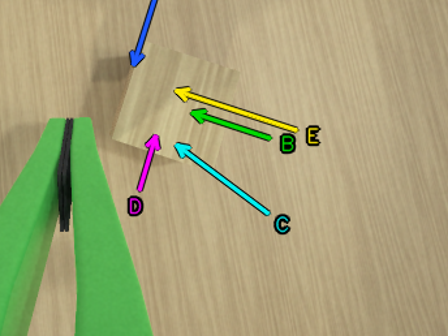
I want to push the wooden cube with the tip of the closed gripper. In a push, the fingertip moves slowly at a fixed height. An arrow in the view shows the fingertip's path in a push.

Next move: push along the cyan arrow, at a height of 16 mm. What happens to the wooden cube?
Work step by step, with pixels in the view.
The push goes from [267, 213] to [177, 145].
In the view, it goes mostly left.
The center of mass is at [168, 105].
The push's line passes below the center of mass.
Pushing left, below the center of mass, turns it clockwise.
Answer: It slides, and turns clockwise by about 25° (seen from above).
